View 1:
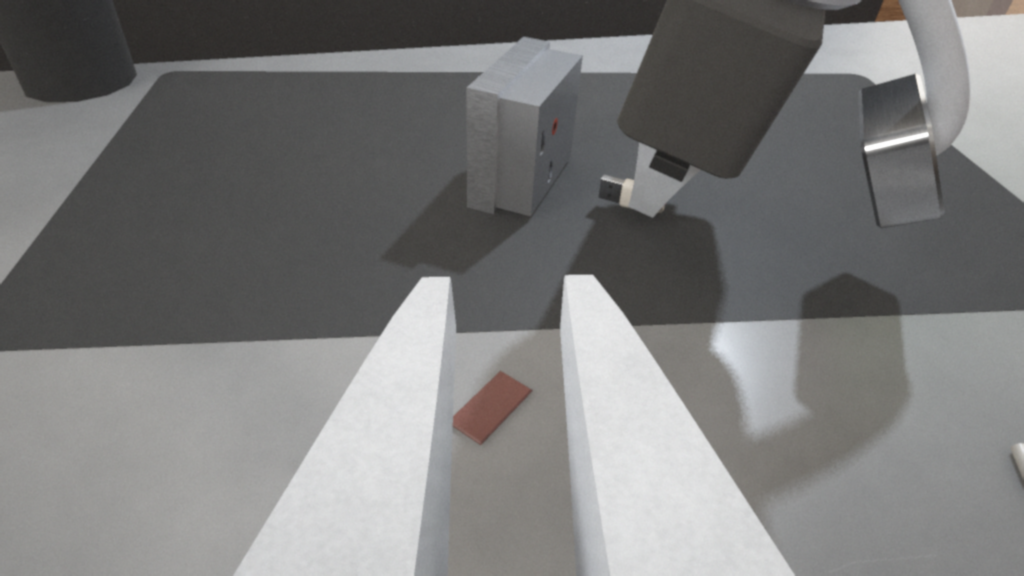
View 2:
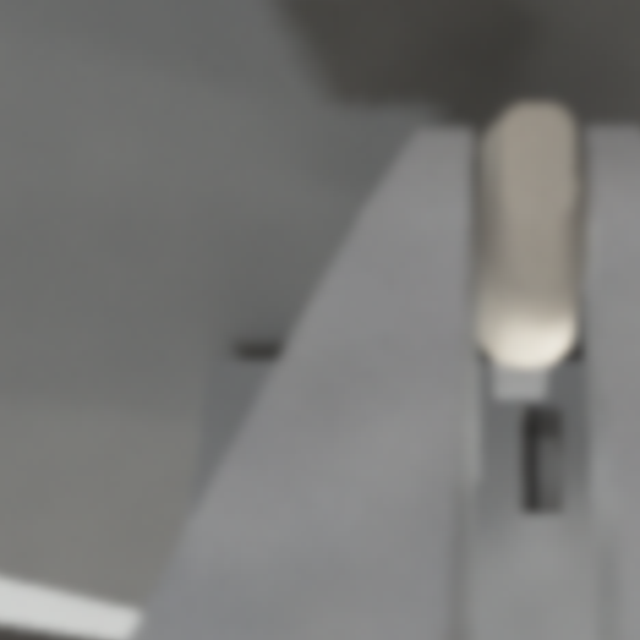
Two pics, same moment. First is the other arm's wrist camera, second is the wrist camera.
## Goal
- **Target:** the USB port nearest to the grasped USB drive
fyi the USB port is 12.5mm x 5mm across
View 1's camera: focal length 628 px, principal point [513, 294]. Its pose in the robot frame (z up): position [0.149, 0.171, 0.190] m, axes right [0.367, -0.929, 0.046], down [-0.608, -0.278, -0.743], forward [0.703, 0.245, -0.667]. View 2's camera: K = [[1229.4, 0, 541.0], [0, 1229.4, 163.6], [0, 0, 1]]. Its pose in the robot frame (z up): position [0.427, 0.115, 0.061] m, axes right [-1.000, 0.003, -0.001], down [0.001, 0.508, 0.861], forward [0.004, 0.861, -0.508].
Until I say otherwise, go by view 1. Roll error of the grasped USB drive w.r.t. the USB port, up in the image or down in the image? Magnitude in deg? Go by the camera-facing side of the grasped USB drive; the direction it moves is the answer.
1° down
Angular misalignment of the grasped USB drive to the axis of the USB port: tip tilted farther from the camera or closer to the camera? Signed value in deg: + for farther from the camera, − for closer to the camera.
3
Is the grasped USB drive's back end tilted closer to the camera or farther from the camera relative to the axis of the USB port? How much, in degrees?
3° closer
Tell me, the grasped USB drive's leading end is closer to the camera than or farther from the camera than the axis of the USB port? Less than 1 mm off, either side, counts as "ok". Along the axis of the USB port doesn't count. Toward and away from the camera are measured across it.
farther
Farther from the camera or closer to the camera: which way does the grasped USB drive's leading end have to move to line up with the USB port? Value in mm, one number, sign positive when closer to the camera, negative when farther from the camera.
3.4
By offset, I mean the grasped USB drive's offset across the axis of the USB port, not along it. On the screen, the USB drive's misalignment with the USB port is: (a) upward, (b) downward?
(b) downward
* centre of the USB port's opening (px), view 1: [550, 170]
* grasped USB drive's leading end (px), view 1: [600, 186]
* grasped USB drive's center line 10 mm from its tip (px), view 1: [619, 191]
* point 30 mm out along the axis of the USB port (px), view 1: [605, 184]
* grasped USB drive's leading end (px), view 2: [518, 338]
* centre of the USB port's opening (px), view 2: [541, 457]
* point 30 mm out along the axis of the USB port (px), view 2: [540, 358]
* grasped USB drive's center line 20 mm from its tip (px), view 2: [529, 245]
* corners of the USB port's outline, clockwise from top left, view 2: [519, 404], [563, 404], [563, 513], [518, 513]
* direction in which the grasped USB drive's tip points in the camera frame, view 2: [-0.06, 0.50, 0.87]
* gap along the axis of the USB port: 27.4 mm
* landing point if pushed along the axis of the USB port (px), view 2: [523, 431]
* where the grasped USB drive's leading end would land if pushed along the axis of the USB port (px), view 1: [551, 174]
